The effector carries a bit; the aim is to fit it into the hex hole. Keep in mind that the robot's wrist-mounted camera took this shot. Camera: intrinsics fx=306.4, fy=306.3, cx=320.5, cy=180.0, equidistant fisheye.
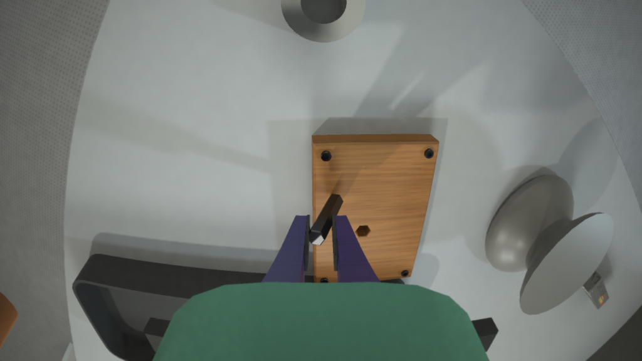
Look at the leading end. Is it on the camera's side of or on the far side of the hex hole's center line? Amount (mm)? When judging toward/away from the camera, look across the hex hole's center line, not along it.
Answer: Camera's side, 25.0 mm
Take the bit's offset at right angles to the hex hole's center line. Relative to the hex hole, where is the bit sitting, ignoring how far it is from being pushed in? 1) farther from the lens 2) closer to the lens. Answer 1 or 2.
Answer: 2
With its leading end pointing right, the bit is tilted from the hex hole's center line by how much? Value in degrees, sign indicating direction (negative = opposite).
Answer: 19.1
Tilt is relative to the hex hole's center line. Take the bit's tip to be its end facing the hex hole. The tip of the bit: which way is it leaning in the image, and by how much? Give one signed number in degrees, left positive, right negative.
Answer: -19.1°
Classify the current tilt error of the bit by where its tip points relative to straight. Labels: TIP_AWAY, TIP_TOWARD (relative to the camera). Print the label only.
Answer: TIP_AWAY
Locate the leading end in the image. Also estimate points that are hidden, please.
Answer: [335, 199]
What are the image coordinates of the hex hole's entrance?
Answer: [363, 231]
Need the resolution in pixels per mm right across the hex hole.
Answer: 1.9
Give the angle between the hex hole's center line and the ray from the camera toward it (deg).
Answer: 39.7°
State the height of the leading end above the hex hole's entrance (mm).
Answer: 2.3 mm
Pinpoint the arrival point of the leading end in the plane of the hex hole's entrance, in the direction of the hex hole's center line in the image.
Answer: [335, 197]
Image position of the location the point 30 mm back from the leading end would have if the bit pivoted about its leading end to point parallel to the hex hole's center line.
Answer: [346, 240]
